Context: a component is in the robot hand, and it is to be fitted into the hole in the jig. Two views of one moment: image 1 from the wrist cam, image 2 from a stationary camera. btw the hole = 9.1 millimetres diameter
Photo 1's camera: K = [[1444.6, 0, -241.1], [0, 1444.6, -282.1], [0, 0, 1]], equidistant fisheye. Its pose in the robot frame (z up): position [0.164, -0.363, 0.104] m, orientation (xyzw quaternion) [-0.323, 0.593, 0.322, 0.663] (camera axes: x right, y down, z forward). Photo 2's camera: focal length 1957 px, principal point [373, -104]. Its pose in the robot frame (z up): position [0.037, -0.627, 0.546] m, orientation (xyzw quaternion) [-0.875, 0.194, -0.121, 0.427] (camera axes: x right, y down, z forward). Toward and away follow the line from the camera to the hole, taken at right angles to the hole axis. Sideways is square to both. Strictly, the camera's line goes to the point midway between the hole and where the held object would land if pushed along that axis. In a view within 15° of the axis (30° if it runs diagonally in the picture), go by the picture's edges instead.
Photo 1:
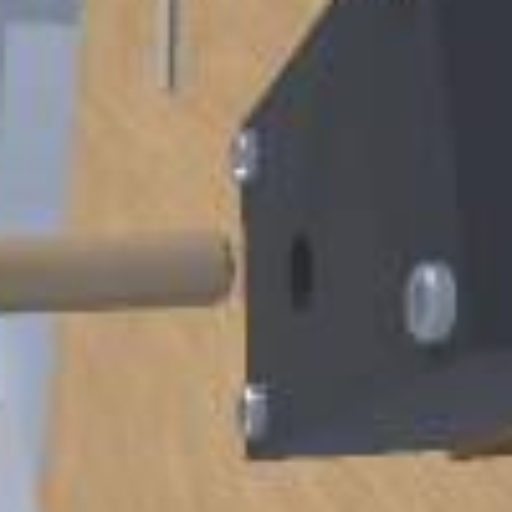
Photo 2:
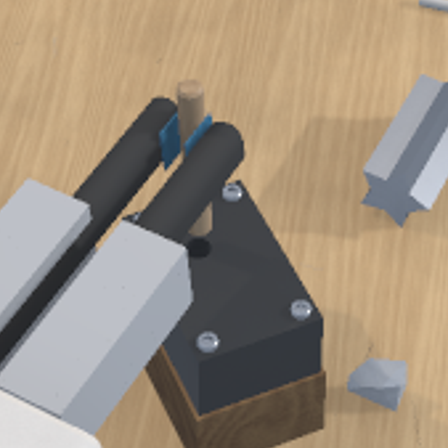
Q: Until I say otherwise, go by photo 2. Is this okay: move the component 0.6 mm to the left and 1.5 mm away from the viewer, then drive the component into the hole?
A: Not yet. That move goes the wrong way. Swing the component's back end 2° to the right and 4° away from the viewer, pivoting on its tip. Move the component 0.6 mm to the left and 1.5 mm toward the viewer. Then guide it straight in.
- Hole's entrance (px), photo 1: [300, 274]
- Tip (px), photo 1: [225, 267]
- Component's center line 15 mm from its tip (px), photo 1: [92, 273]
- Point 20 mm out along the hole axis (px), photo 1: [122, 275]
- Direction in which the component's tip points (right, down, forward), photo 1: [1.00, 0.02, -0.02]
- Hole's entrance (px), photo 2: [198, 248]
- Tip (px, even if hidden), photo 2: [199, 227]
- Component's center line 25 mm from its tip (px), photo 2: [196, 178]
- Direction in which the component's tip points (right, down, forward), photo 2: [-0.01, 0.75, 0.66]
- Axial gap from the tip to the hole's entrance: 8.2 mm
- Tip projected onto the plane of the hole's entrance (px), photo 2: [199, 244]
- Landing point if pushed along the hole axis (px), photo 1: [296, 266]
